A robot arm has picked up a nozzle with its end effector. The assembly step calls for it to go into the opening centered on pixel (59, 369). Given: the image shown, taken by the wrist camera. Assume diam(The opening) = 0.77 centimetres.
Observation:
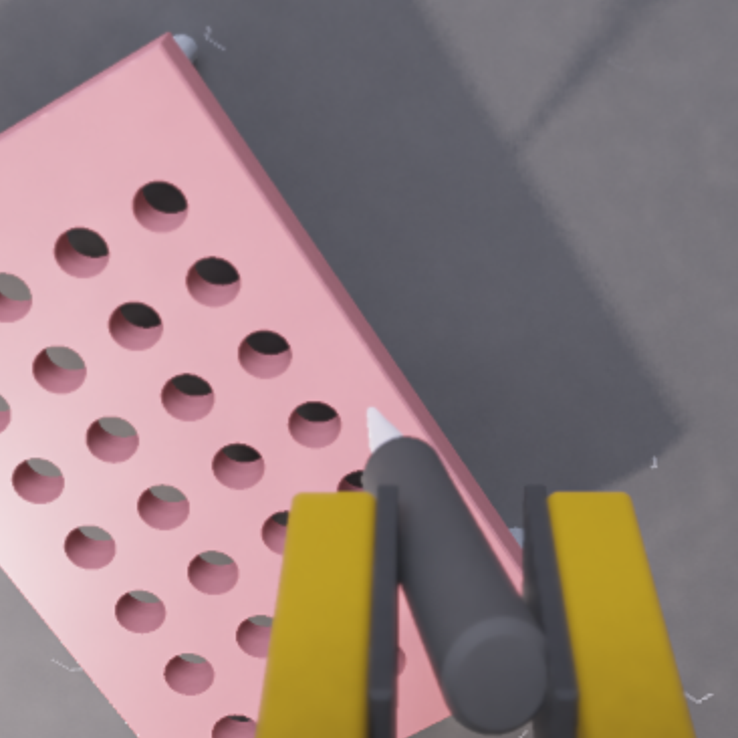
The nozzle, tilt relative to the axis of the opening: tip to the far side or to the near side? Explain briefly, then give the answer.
Tip at (371, 411)
50 mm back along its center line: (448, 570)
If it were straight, that would be at (354, 689)
The difference has a component of 121.9 px to the near side
At about 8.56 px/mm, that's 121.9 / 8.56 = 14.2 mm
Its tail end leans asin(14.2 / 50) = 16° that way, so its tip points to the far side
So: Far side

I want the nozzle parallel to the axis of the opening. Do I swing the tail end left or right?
Left

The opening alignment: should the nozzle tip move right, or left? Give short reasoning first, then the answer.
Tip at (371, 411), opening at (59, 369)
Gap along the axis ≈ 3.0 mm
Pushed straight in, it lands at (372, 400)
Its miss has a component of 309.2 px right
Scale that way ≈ 7.07 px/mm
Offset = 309.2 / 7.07 = 43.7 mm
So: Left
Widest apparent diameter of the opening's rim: 55 px
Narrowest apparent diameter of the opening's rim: 48 px
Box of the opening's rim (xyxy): [32, 345, 86, 394]
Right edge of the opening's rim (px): (85, 377)
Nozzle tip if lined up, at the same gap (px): (53, 381)
